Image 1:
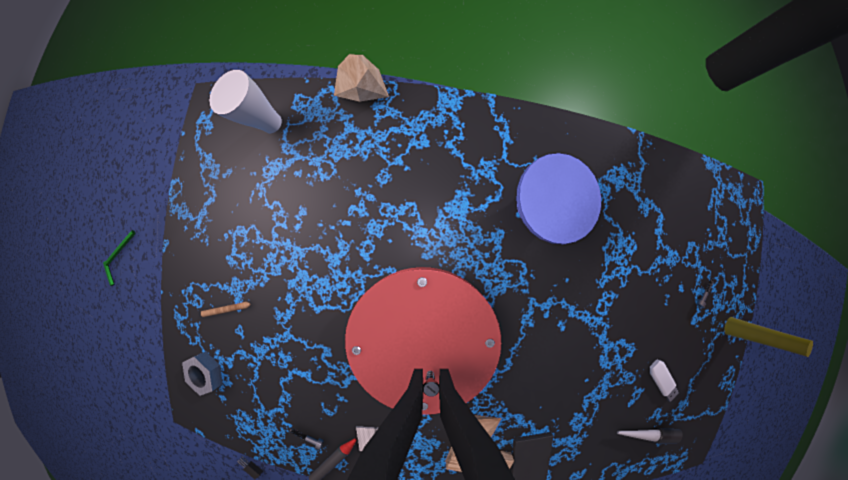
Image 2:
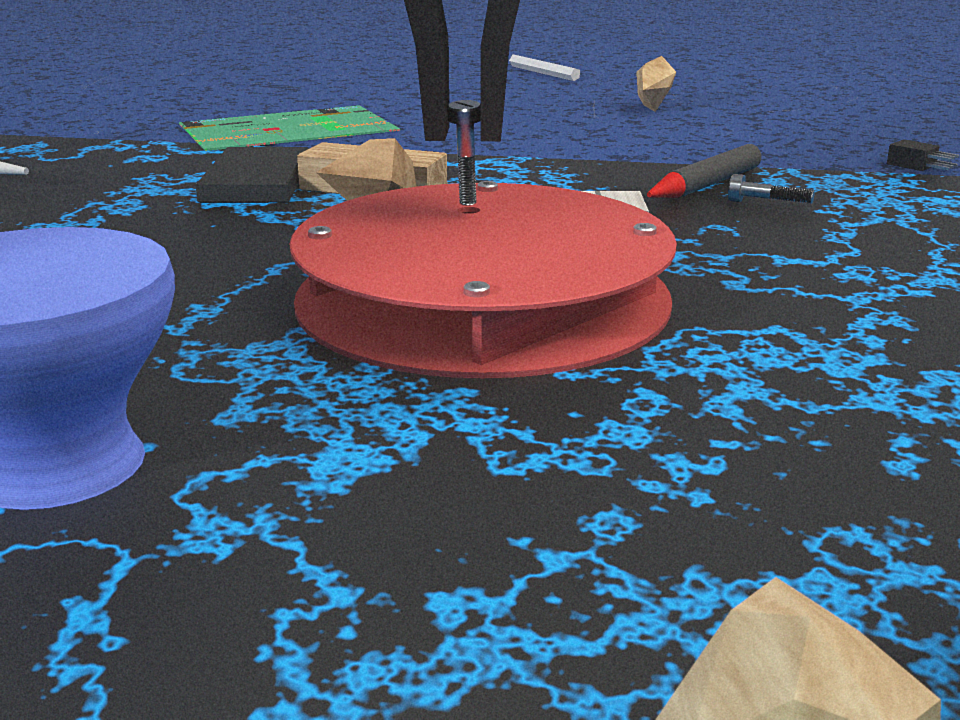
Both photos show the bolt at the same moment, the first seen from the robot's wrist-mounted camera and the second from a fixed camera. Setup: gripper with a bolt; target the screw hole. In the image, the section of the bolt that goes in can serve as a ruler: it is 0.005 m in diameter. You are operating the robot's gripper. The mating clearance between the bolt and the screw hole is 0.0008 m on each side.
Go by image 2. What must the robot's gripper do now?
Tilt the bolt's rear end 5° to the far side, pivoting on its tip. Shift the bolt 5 mm to the far side. Then guide it straight in.
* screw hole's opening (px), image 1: (430, 378)
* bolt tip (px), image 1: (430, 373)
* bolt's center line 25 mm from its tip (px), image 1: (431, 387)
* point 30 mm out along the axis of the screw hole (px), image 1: (430, 399)
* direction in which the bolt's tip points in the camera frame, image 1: [-0.02, 0.11, 0.99]
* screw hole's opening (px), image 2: (468, 210)
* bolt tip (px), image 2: (467, 202)
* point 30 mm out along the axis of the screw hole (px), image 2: (468, 105)
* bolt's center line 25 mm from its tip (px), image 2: (464, 116)
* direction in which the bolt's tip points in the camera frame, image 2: [0.03, 0.87, 0.49]
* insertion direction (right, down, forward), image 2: [0.00, 0.91, 0.41]
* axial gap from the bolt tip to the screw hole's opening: 4 mm
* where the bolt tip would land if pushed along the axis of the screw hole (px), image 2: (468, 215)
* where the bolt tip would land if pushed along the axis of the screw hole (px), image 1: (430, 371)
